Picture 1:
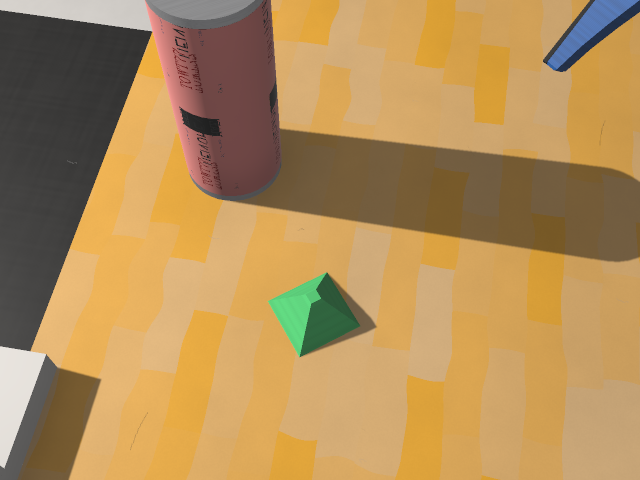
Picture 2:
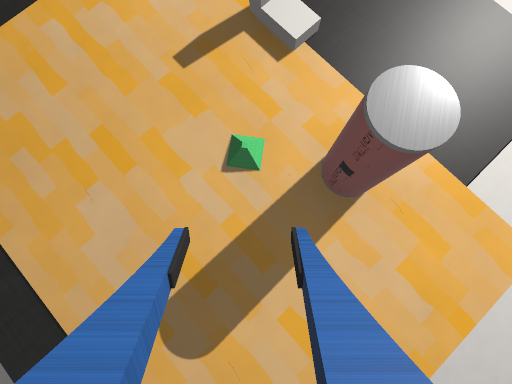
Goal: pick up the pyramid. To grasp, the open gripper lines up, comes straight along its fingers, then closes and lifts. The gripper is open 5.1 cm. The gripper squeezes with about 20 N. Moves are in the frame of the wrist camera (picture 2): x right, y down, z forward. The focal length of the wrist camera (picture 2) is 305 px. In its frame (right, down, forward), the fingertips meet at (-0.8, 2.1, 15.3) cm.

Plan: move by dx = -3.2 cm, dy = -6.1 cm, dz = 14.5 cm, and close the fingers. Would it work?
No.

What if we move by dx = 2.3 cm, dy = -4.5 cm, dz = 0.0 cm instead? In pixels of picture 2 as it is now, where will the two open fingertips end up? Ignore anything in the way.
(236, 145) and (337, 144)

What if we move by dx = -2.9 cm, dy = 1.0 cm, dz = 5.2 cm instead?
(163, 238) and (238, 237)

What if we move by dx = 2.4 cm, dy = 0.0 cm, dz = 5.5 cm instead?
(242, 222) and (316, 222)

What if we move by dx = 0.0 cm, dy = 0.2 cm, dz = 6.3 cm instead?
(208, 224) and (280, 224)

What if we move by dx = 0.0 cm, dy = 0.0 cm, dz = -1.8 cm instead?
(180, 239) and (295, 239)

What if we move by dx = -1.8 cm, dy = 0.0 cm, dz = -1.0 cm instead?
(146, 236) and (255, 236)

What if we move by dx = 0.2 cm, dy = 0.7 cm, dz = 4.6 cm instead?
(207, 234) and (285, 234)

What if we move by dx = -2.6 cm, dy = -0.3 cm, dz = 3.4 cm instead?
(159, 222) and (242, 221)
